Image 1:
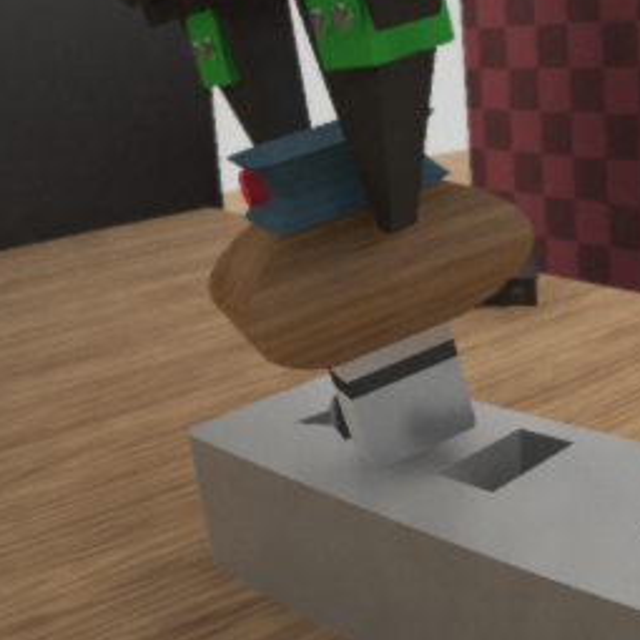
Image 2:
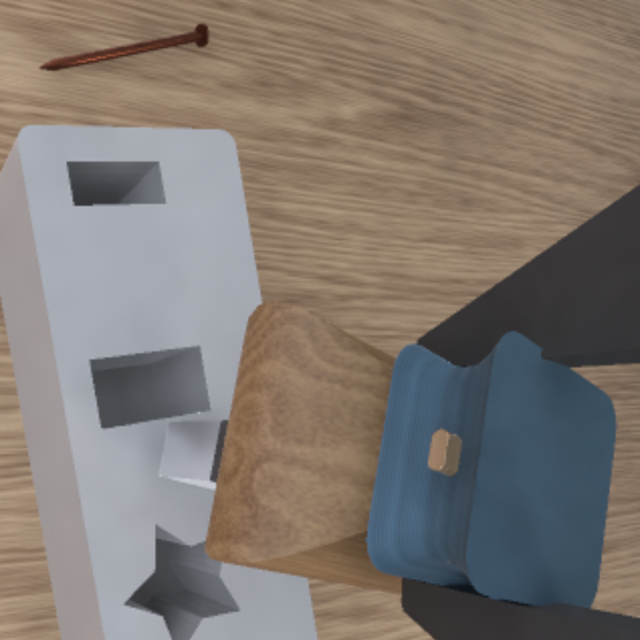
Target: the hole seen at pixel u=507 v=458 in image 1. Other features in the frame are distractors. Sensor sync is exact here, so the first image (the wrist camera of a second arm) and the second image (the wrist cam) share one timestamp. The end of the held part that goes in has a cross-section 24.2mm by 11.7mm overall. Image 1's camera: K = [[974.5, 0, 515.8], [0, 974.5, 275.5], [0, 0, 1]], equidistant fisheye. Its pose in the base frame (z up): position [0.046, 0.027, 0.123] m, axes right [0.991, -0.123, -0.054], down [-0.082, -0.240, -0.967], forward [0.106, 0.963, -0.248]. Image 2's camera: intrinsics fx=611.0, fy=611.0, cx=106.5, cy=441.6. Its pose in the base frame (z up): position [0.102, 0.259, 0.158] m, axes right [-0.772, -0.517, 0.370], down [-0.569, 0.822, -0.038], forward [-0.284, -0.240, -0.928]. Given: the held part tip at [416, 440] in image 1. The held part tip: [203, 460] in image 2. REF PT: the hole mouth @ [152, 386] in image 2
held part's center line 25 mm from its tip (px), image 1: [384, 335]
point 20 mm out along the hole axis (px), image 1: [501, 368]
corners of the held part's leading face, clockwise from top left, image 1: [359, 452], [452, 411], [474, 427], [377, 471]
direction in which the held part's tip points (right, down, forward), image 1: [0.22, 0.92, 0.32]
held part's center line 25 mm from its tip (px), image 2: [291, 466]
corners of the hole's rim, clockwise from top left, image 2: [89, 359], [200, 345], [210, 410], [101, 429]
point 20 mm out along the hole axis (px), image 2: [198, 373]
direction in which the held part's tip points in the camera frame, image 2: [-0.53, -0.02, 0.85]
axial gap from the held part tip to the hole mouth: 2.7 mm
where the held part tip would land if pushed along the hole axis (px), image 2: [196, 460]
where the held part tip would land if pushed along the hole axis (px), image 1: [417, 451]
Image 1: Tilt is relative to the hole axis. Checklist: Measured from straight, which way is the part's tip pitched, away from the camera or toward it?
The tip is pitched 4° away from the camera.
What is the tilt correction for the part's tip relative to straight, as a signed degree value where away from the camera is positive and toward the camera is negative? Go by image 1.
-4°
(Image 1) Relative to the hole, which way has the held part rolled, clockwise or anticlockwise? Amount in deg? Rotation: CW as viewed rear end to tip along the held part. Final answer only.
clockwise, 23°
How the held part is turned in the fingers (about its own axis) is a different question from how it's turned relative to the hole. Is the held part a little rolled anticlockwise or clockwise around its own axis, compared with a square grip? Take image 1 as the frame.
clockwise
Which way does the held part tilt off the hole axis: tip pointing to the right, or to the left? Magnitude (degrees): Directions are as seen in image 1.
right, 10°
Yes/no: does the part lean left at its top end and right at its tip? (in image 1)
yes
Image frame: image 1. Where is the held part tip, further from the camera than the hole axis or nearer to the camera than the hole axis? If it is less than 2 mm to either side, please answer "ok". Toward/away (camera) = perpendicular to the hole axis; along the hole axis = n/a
further
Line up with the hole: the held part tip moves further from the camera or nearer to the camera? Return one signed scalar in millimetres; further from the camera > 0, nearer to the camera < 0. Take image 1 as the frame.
-6.8
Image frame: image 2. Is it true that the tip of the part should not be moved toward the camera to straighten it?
Yes
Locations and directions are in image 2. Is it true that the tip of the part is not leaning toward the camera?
No
